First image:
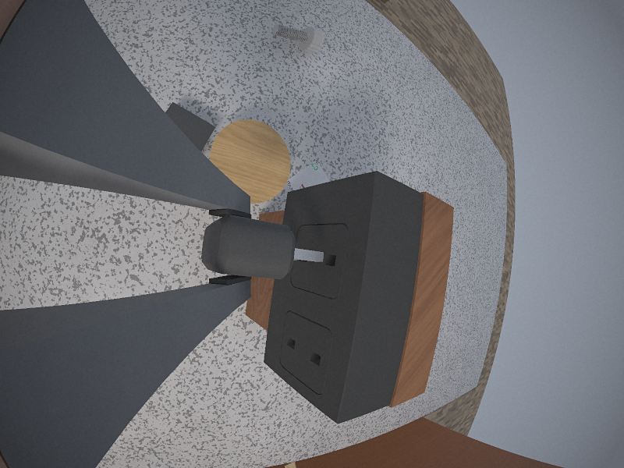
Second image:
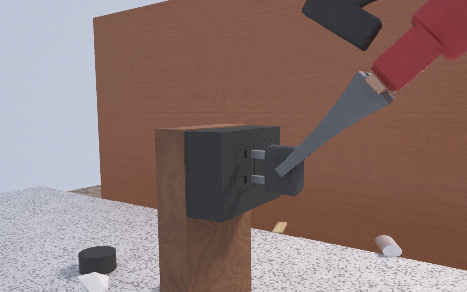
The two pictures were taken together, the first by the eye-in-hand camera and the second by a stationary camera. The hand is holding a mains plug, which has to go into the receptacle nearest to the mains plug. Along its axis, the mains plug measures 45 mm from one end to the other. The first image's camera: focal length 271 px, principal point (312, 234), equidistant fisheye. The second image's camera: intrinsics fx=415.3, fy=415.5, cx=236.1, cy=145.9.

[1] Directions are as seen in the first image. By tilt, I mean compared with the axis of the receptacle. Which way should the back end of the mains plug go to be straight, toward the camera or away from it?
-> Toward the camera, by 2°.
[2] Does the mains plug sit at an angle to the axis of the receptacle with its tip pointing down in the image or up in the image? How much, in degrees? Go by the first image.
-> 1° up
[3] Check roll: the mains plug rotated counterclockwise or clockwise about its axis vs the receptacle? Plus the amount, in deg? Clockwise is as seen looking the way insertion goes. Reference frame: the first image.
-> 4° counterclockwise
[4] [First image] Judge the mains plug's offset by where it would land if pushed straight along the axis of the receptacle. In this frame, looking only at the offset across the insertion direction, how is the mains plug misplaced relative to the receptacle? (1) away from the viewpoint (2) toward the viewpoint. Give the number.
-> 2
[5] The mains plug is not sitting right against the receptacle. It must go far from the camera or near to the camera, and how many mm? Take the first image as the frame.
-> Far from the camera, by 1.4 mm.
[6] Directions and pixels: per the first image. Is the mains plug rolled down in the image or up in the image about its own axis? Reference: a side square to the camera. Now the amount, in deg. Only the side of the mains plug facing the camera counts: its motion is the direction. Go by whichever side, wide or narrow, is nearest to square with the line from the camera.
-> 3° up
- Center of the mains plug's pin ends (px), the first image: (306, 256)
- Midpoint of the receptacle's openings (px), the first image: (315, 258)
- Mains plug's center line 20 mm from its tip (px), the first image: (266, 251)
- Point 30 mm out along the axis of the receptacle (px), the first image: (258, 249)
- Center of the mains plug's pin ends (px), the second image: (251, 166)
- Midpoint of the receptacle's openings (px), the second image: (245, 167)
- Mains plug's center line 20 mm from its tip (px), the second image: (272, 168)
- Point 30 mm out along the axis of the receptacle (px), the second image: (276, 169)
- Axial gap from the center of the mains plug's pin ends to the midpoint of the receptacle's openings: 6.4 mm
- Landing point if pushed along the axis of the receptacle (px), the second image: (245, 165)
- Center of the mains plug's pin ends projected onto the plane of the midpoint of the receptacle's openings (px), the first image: (317, 258)
